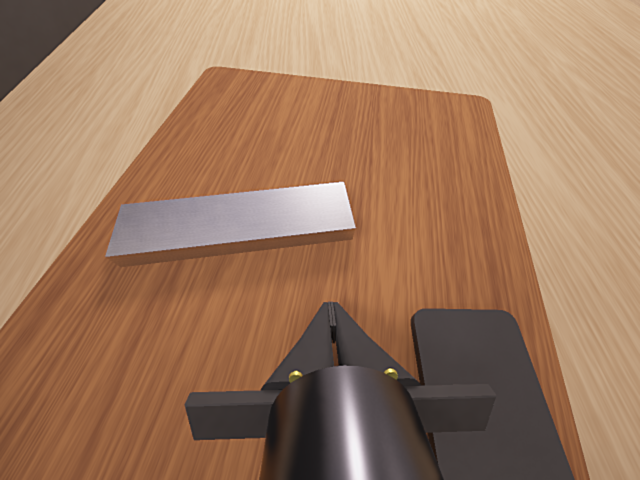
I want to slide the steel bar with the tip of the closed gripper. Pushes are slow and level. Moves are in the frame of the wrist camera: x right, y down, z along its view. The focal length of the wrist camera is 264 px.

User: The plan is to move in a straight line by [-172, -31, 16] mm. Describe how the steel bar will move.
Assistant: It slides along with almost no turn.
